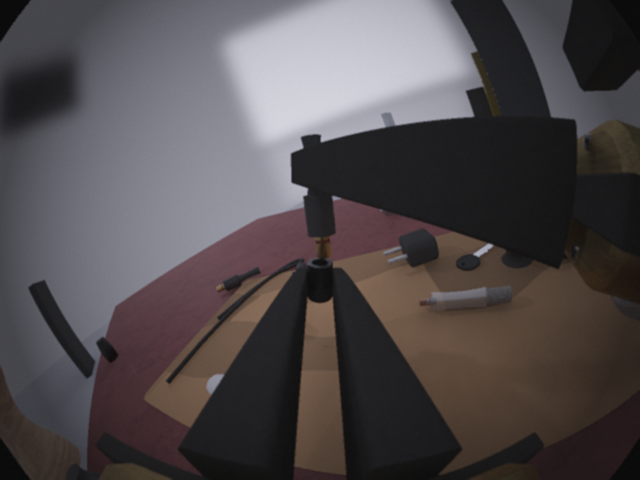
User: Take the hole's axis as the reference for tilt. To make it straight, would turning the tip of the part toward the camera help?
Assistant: No
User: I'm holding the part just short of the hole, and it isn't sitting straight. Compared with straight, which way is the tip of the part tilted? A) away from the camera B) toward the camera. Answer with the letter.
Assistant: B
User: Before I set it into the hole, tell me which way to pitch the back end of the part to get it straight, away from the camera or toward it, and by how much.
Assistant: Toward the camera by 4°
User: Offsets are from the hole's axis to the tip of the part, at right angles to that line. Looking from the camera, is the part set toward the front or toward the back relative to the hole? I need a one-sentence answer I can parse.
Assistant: It is set toward the back.
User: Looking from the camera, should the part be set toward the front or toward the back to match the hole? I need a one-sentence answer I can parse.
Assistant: It should be set toward the front.
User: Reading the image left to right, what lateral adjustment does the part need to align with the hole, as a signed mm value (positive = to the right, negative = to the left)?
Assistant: -2.6 mm
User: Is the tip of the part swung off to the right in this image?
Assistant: Yes.
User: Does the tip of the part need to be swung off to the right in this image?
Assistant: No.
